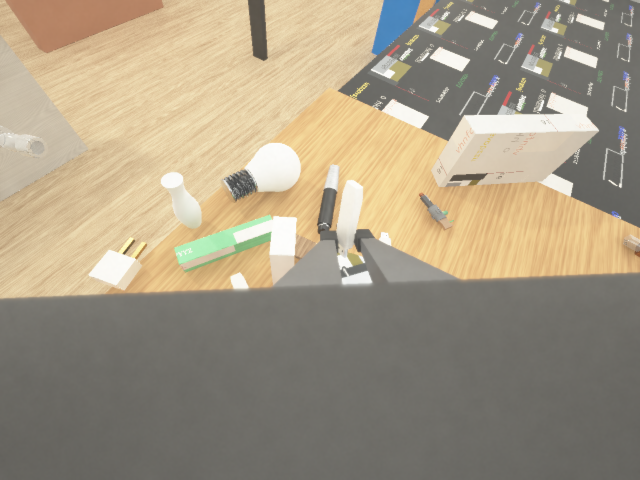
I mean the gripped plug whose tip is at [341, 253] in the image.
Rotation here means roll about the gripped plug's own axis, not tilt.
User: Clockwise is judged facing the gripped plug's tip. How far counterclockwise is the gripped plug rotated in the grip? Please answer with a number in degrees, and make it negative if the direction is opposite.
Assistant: -28

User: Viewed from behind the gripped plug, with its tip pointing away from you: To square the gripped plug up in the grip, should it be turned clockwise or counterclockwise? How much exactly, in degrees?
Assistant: Clockwise, 28 degrees

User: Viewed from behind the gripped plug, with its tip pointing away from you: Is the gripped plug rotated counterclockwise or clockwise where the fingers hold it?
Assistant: Counterclockwise

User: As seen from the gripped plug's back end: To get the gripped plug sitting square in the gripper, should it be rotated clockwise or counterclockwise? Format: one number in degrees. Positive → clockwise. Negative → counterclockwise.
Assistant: 28
